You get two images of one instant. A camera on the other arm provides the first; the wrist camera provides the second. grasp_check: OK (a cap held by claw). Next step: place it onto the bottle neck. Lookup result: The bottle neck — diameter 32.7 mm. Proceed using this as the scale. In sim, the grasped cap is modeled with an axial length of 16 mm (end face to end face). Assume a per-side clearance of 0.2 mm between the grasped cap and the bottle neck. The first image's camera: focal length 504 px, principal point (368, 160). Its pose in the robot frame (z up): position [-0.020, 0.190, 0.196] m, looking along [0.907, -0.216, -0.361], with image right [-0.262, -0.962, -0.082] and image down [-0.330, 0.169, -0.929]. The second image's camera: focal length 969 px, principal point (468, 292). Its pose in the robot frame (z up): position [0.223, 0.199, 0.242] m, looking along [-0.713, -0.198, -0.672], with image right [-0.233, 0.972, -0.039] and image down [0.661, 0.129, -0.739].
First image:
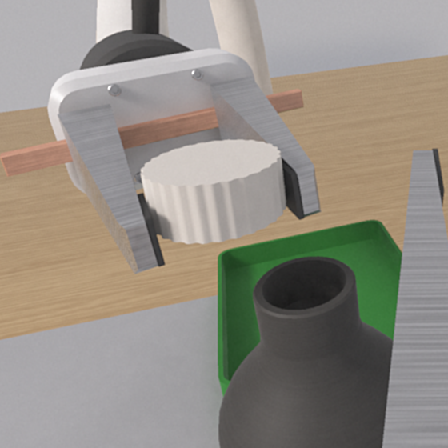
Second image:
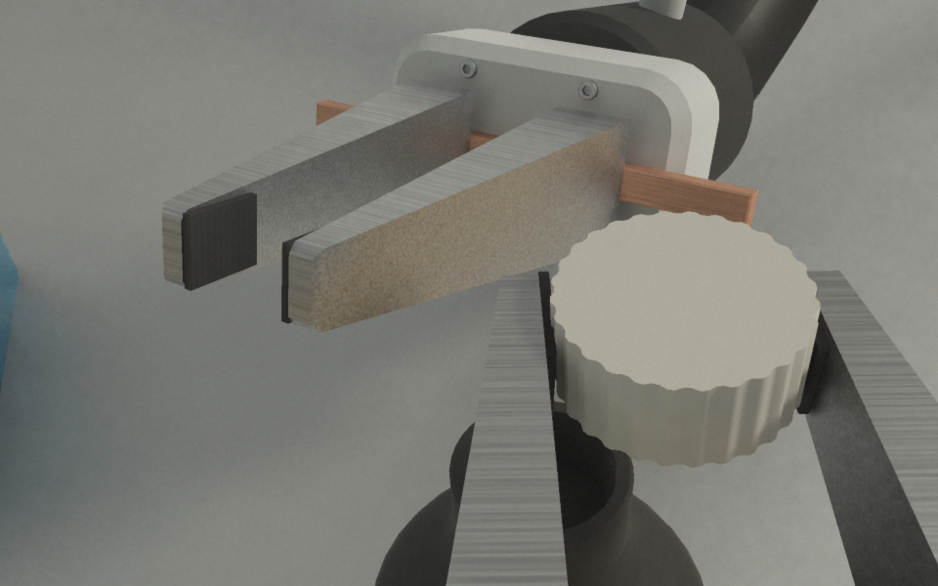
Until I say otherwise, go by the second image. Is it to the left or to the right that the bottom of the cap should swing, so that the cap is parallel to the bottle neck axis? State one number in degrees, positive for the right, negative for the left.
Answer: -2
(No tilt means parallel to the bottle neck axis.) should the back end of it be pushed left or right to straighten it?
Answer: right
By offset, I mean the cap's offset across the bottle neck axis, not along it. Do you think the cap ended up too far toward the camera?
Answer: Yes
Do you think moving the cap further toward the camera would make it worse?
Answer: Yes
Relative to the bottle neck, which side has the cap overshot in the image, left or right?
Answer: Right
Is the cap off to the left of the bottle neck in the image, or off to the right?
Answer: It's off to the right.
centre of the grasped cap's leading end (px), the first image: (221, 211)
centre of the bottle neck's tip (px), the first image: (304, 283)
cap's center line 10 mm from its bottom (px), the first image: (216, 179)
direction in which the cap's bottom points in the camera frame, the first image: [0.04, 0.94, 0.34]
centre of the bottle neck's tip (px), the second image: (541, 467)
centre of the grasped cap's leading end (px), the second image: (675, 368)
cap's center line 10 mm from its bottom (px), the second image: (679, 321)
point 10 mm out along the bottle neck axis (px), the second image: (541, 430)
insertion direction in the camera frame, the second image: [0.04, 0.74, 0.67]
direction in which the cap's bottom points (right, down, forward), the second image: [0.08, 0.74, 0.67]
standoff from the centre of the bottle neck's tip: 29.7 mm
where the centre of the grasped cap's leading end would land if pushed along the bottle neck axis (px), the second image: (657, 486)
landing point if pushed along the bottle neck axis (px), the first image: (239, 297)
